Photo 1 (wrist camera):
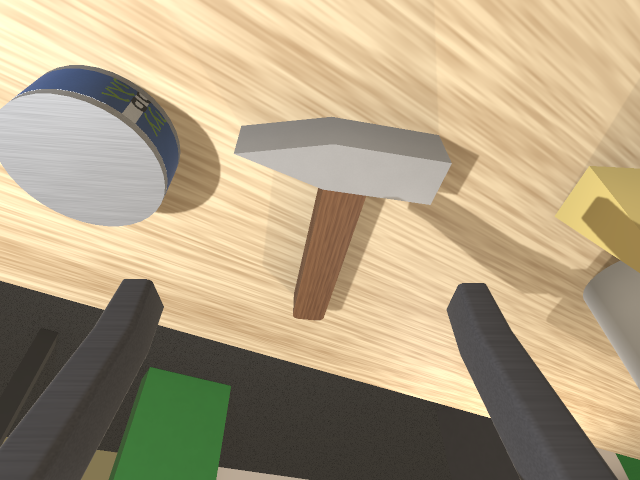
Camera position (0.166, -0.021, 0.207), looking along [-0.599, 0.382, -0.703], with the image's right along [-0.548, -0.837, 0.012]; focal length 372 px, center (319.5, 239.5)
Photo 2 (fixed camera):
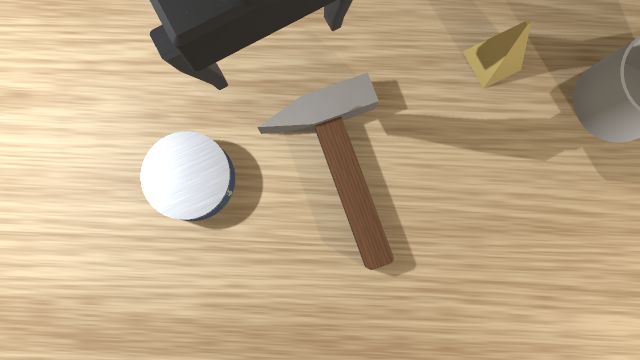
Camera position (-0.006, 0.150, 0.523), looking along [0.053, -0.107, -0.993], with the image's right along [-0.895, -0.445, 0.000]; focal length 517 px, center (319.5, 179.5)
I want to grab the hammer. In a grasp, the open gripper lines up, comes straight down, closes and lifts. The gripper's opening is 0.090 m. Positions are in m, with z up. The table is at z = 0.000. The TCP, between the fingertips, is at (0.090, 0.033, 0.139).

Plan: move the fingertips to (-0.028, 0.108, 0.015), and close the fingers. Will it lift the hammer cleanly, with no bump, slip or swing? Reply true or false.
false
